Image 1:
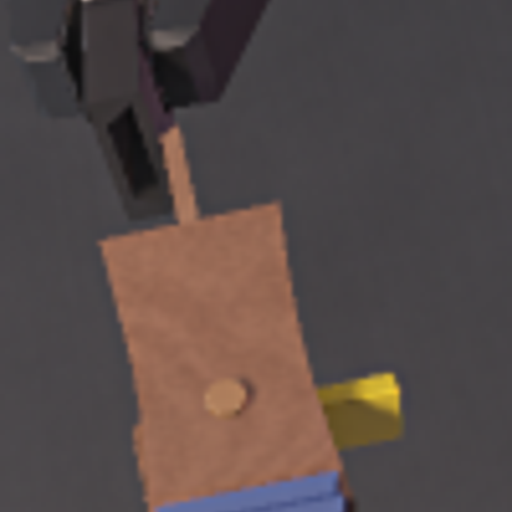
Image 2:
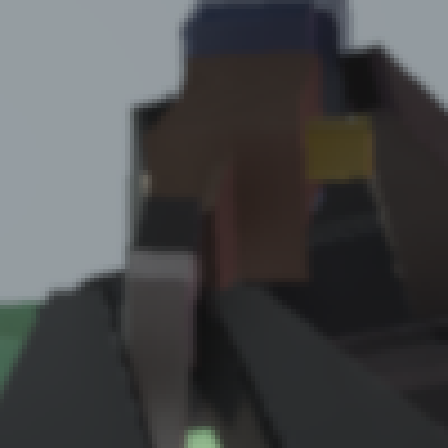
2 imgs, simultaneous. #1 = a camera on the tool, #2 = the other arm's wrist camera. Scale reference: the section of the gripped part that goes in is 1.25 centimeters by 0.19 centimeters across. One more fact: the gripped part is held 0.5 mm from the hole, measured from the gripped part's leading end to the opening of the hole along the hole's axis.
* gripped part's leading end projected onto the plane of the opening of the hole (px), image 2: [209, 262]
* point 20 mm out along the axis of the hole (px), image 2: [179, 216]
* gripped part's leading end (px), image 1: [176, 167]
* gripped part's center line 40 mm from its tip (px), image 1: [244, 487]
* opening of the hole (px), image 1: [135, 159]
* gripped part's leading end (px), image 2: [209, 260]

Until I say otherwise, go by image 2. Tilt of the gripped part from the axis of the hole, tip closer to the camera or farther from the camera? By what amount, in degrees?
farther, 3.3°

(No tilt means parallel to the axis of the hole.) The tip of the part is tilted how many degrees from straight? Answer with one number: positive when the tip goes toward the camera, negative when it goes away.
-3.3°
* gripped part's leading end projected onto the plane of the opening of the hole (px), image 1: [176, 164]
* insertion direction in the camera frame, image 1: [-0.01, -0.78, 0.62]

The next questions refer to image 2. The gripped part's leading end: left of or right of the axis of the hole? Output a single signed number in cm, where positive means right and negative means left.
0.37

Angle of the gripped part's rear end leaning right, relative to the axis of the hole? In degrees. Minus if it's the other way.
4.8

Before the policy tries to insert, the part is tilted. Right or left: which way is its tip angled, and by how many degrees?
Left, 4.8 degrees

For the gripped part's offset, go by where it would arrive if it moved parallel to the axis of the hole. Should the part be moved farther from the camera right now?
Yes

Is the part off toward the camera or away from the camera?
toward the camera
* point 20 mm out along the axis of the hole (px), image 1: [143, 305]

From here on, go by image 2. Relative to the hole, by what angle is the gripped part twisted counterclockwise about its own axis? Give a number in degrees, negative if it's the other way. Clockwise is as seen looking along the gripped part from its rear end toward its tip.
-5.7
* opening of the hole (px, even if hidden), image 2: [170, 277]

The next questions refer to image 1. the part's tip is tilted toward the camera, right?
yes

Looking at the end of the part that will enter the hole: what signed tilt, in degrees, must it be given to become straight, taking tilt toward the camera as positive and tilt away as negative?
-1.8°
